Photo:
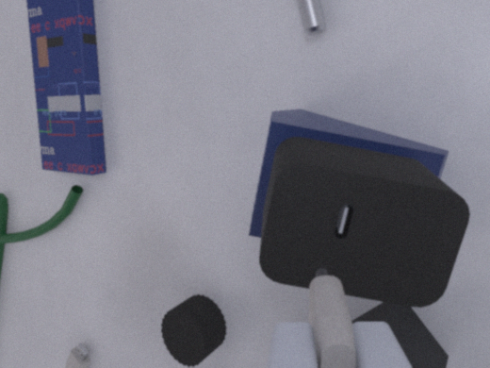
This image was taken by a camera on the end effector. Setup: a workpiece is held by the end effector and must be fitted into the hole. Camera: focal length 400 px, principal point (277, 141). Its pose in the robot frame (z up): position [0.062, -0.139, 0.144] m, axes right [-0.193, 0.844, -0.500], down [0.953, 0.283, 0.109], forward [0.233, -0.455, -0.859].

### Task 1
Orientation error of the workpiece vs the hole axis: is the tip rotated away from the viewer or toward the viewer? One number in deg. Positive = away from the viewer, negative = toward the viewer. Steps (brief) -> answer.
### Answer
If it were straight, the workpiece would be seen about 34° from end-on
It's seen about 34° from end-on
Its rear end leans 34 - 34 = 0°
=> 0
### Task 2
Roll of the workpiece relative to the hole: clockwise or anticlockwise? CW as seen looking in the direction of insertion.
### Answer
anticlockwise
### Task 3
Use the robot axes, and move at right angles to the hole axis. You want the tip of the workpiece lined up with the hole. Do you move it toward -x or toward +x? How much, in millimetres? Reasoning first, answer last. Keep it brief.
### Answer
Move to the right ≈ 8.7 mm, along [-0.44, 0.77, -0.46]
Move away from the viewer ≈ -9.6 mm, along [0.90, 0.38, -0.23]
x: 8.7 × -0.44 + -9.6 × 0.9 = -12.5 mm
=> 12.5 mm -x
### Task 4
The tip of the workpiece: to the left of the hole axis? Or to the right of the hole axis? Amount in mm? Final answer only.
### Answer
8.7 mm left
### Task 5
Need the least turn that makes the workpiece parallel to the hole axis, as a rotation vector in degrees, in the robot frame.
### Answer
[0, 0, 0]
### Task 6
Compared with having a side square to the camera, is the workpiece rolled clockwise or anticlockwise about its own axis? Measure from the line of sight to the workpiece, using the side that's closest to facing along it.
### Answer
clockwise
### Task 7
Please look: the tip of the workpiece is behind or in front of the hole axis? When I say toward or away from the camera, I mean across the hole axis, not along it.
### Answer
behind
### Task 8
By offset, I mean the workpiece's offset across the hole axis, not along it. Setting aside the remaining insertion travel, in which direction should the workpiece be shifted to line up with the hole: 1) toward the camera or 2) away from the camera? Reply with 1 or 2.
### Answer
1
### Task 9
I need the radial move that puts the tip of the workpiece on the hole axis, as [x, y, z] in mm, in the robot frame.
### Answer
[-12.5, 3.0, -1.8]
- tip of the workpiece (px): (321, 283)
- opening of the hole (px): (344, 222)
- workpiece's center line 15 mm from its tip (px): (329, 329)
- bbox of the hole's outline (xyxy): [334, 204, 353, 238]
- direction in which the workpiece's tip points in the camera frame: [0.00, -0.24, 0.97]
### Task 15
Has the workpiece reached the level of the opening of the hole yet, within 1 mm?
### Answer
no
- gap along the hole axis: 7.7 mm
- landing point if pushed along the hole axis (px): (318, 265)
